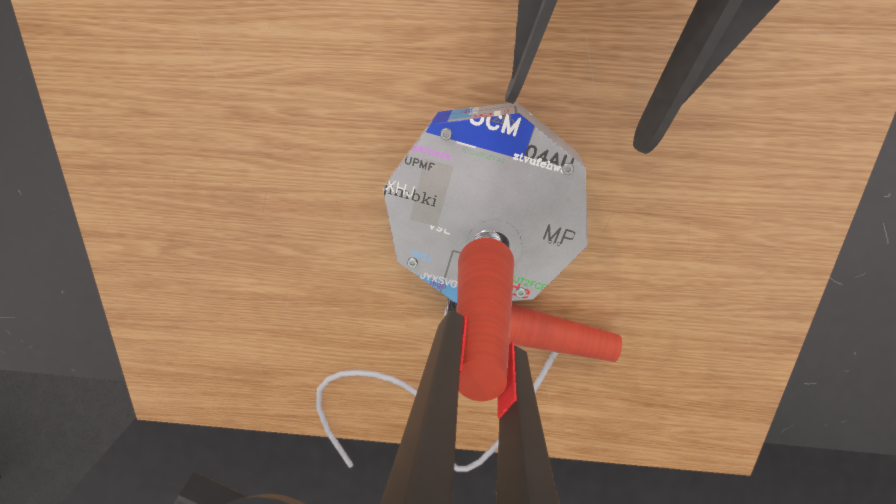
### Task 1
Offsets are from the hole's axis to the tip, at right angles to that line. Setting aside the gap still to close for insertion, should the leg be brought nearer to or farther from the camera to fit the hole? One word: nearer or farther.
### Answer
farther
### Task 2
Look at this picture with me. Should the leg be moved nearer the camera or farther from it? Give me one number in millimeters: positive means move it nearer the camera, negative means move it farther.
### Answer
-5.2 mm
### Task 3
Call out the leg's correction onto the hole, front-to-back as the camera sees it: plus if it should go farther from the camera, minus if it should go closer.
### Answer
+5.2 mm
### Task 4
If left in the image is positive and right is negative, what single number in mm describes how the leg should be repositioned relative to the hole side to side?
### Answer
-3.7 mm
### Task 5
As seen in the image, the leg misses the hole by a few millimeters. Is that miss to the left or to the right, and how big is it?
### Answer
To the left, 3.7 mm
